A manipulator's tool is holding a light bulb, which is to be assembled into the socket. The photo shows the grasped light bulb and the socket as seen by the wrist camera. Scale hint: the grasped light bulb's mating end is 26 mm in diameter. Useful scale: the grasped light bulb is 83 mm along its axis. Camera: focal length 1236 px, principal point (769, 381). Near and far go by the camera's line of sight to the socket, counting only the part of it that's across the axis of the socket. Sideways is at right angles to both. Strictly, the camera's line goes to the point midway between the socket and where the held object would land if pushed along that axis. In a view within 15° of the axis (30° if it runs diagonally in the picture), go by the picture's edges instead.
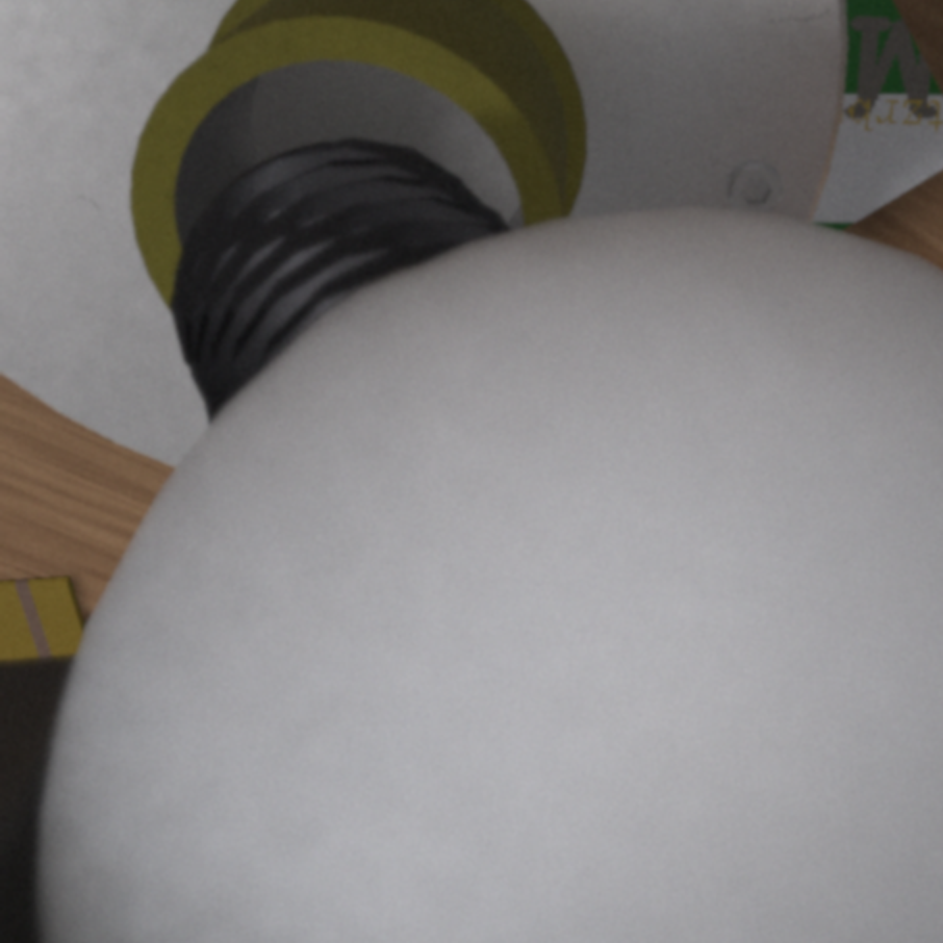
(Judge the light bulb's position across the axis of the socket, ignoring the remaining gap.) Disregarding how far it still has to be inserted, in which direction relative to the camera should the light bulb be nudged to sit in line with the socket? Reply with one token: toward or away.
toward

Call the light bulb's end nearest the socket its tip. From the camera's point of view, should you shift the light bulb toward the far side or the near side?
The near side

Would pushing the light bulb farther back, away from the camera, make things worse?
Yes

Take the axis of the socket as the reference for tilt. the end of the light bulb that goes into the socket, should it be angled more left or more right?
right

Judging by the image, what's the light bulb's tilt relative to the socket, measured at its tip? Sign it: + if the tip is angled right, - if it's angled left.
-22.8°
